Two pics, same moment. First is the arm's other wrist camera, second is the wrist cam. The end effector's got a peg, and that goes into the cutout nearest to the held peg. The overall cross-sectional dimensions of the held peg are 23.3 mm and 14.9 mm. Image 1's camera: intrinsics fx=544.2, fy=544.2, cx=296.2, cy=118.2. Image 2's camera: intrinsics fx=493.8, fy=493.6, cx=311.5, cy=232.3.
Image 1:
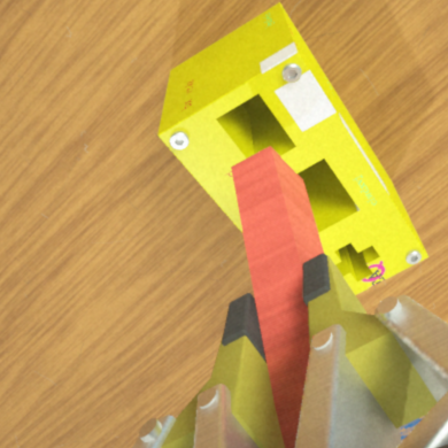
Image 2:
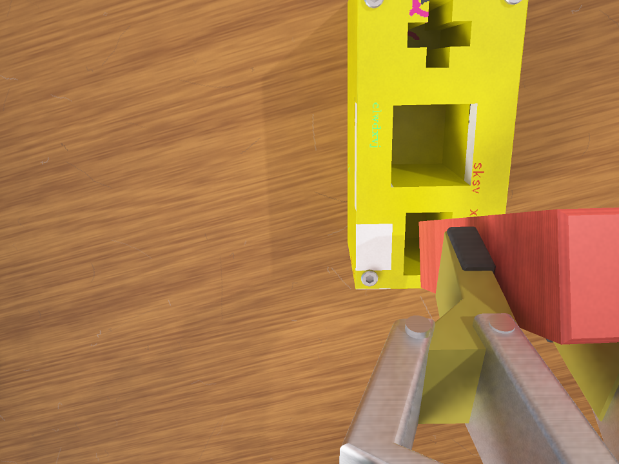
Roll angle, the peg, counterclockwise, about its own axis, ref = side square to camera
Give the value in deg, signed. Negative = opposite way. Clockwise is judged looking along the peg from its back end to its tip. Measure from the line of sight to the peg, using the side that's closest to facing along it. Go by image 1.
21.1
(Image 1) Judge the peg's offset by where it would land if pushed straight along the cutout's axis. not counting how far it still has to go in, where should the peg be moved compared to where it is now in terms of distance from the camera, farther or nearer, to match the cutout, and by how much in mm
nearer, 3 mm
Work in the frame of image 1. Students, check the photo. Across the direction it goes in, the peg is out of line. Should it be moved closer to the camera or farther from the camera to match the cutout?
Closer
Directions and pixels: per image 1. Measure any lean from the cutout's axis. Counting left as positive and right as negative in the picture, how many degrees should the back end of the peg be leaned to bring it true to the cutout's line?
4.4°
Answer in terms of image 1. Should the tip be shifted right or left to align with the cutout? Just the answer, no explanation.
Left
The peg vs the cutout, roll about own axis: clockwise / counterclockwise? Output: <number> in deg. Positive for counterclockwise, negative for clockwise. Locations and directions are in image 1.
0.0
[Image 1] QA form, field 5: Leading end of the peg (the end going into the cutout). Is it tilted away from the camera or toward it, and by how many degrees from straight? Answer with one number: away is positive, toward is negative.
-18.5°
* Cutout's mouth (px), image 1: (257, 133)
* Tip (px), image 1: (267, 170)
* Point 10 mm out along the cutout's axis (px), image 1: (259, 147)
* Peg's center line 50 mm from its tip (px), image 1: (301, 312)
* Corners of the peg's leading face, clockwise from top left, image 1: (235, 164), (268, 146), (297, 177), (266, 192)
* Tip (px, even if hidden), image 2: (439, 253)
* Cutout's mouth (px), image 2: (427, 244)
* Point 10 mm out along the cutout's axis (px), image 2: (433, 253)
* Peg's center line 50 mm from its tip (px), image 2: (500, 261)
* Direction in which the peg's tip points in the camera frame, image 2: [-0.05, 0.00, 1.00]
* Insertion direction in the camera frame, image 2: [0.01, -0.32, 0.95]
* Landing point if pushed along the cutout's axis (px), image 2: (427, 235)
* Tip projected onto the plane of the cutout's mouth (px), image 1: (263, 140)
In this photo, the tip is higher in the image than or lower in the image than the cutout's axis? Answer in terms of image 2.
Higher
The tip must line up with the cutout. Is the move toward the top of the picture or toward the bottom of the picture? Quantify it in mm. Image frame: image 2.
Down, 4 mm
